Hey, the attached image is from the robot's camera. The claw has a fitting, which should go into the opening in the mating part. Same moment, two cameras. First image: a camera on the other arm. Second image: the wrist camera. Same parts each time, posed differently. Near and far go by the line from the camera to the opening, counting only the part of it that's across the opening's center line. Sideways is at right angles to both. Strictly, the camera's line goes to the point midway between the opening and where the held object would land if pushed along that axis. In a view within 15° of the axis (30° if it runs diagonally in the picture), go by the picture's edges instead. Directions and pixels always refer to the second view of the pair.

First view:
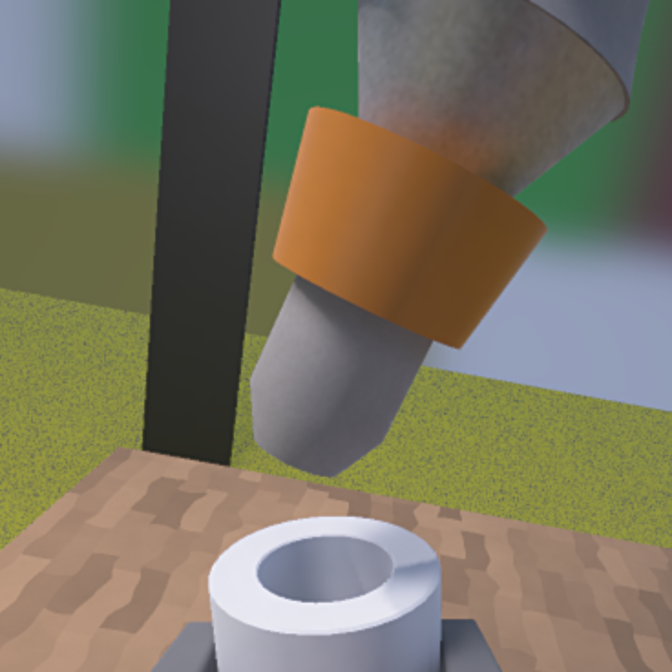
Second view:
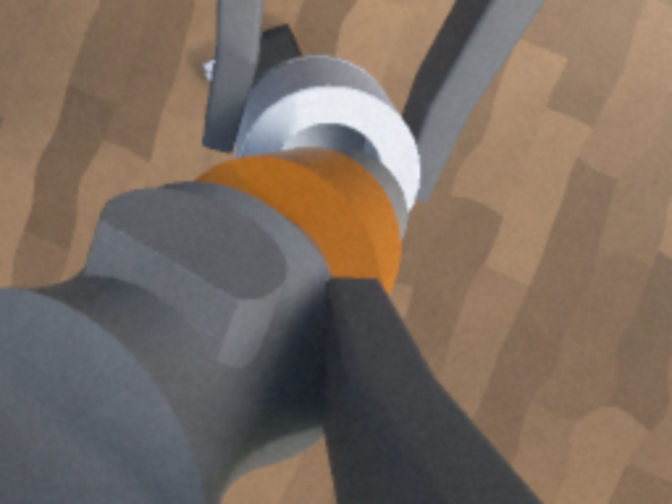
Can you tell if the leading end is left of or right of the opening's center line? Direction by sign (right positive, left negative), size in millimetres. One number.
4.5
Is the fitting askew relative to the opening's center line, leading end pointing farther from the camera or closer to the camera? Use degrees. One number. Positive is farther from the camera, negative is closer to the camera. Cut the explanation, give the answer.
12.1
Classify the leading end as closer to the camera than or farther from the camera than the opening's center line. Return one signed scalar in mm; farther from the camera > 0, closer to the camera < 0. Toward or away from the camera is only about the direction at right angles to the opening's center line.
-1.8
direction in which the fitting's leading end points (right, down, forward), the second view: [0.47, -0.14, 0.87]

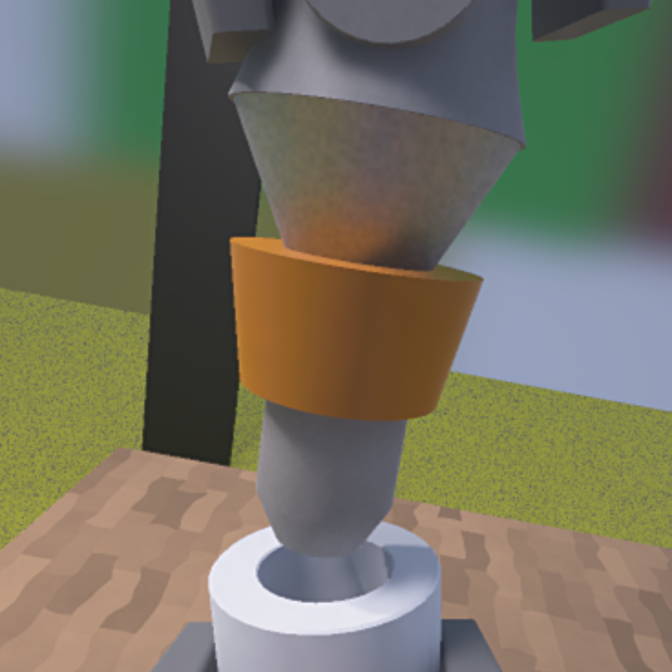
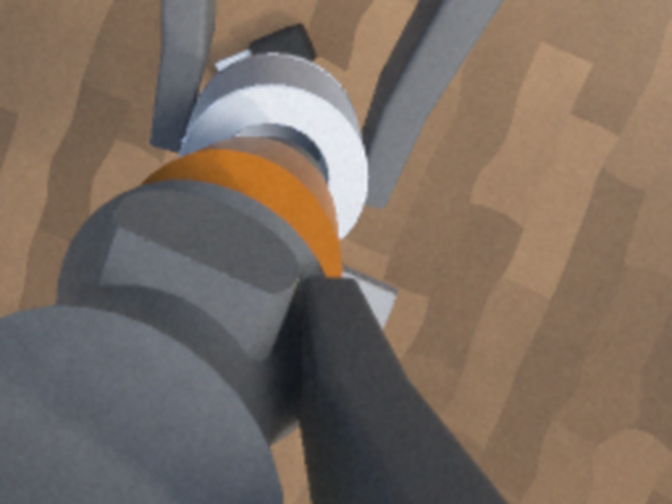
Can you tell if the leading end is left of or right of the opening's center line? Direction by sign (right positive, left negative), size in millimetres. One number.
1.1
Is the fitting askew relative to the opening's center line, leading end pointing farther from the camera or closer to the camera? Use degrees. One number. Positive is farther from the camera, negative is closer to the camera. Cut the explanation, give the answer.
0.8
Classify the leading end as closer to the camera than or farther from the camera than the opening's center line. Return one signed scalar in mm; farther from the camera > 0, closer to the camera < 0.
-1.8
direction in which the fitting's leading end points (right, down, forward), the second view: [0.26, -0.17, 0.95]
